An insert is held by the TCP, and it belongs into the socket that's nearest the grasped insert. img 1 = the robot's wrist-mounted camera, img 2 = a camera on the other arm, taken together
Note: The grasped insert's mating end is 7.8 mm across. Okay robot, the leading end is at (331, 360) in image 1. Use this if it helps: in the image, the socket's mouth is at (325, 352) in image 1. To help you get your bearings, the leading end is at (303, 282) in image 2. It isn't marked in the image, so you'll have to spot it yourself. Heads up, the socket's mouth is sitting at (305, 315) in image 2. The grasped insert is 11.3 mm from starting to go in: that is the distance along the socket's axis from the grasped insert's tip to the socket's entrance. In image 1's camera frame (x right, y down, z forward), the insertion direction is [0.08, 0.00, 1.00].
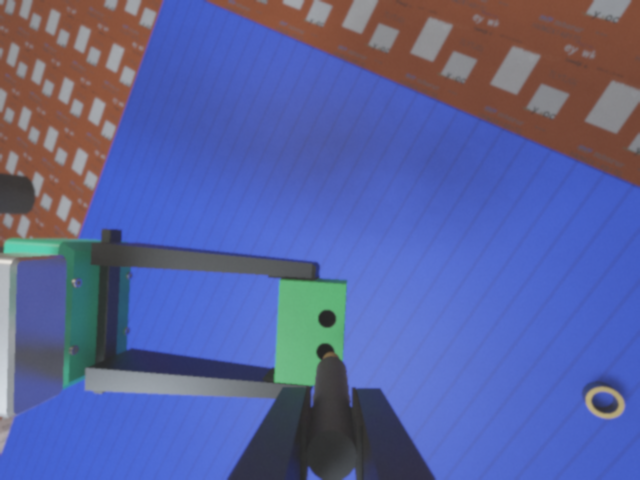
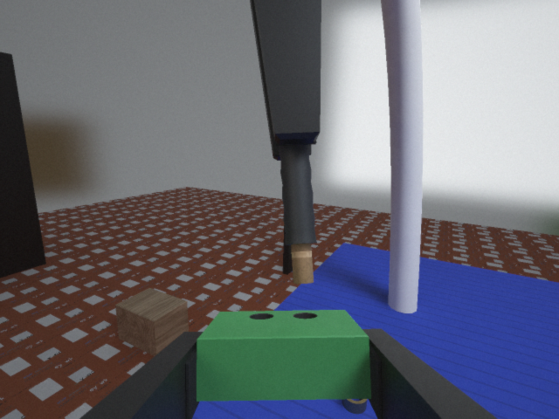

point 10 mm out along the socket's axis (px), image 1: (323, 359)
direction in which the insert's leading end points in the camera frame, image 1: [0.03, 0.04, 1.00]
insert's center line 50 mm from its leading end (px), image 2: (294, 156)
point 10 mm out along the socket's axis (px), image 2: (304, 287)
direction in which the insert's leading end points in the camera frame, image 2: [0.06, 0.99, -0.14]
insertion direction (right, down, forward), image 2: [0.02, 1.00, -0.08]
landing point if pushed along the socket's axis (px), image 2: (304, 313)
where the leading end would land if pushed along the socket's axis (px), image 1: (332, 352)

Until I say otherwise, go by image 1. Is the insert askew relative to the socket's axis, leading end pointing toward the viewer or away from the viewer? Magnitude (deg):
away, 3°

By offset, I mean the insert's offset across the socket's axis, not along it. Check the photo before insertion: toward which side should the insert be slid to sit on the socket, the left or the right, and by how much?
The left, 3.4 mm

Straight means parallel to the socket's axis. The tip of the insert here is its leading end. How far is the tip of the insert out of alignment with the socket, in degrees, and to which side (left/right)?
3 degrees, left

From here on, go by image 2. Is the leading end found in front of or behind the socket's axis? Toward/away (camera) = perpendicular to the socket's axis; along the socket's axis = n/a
behind

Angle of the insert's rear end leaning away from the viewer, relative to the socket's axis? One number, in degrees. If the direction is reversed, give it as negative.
+3
